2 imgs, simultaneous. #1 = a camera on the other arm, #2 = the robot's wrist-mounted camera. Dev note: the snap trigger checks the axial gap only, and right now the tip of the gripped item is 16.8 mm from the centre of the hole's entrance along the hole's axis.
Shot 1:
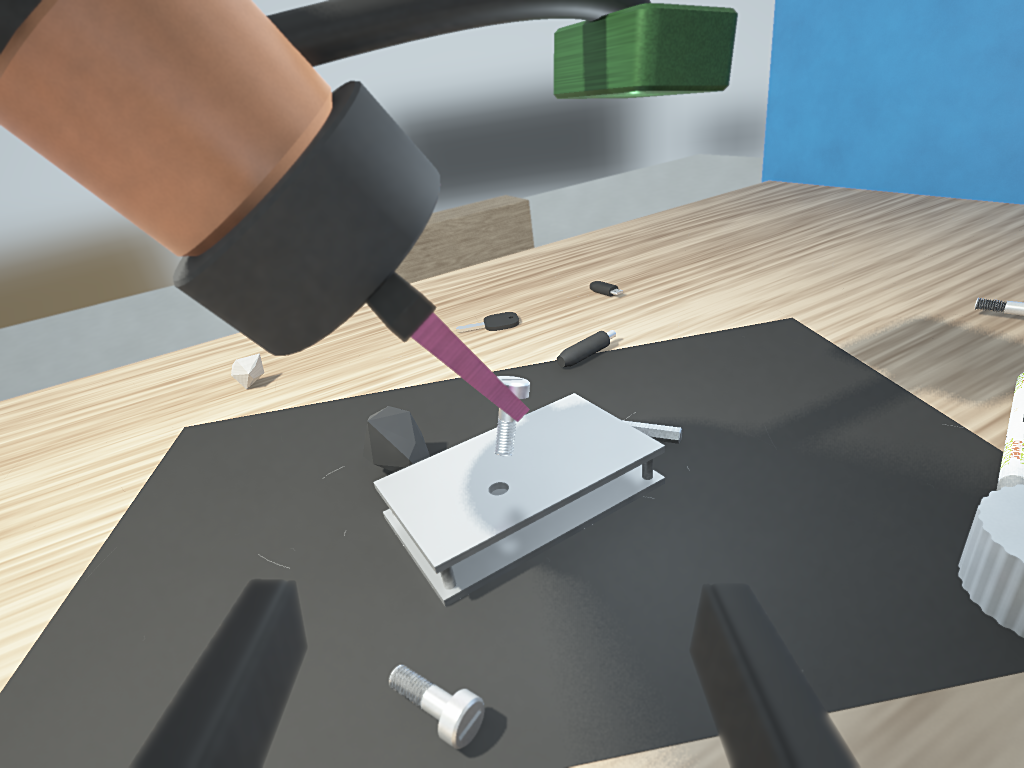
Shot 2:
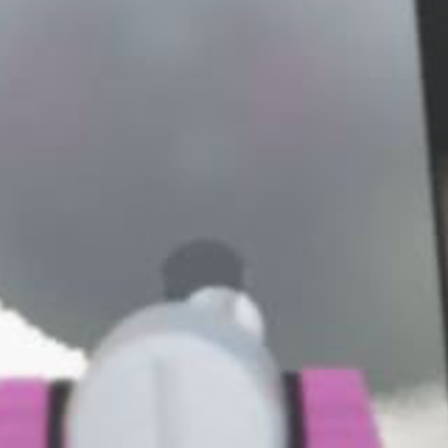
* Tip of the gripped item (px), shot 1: [503, 453]
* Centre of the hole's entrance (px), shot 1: [498, 488]
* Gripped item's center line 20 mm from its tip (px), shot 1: [508, 407]
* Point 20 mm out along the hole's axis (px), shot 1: [491, 450]
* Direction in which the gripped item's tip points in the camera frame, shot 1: [-0.10, 0.97, 0.23]
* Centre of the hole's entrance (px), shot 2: [203, 281]
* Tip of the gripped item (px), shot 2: [219, 333]
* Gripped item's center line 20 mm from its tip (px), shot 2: [192, 394]
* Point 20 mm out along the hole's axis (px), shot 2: [213, 404]
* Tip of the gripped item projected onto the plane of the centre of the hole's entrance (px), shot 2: [211, 237]
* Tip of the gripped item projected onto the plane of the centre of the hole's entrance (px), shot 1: [509, 485]
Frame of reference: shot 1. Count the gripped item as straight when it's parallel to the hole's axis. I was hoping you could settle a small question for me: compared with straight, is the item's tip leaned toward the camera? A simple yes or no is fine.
Yes
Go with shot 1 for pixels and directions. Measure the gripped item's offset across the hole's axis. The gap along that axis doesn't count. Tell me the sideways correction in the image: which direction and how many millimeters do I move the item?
Left, 4.7 mm
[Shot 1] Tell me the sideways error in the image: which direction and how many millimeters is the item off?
Right, 4.7 mm
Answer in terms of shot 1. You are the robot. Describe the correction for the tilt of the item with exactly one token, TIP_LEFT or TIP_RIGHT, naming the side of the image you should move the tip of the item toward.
TIP_RIGHT
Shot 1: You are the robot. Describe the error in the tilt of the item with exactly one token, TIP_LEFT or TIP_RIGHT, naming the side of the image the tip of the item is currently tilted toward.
TIP_LEFT
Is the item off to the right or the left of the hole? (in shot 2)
It's off to the right.
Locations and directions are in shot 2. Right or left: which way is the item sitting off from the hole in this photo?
right
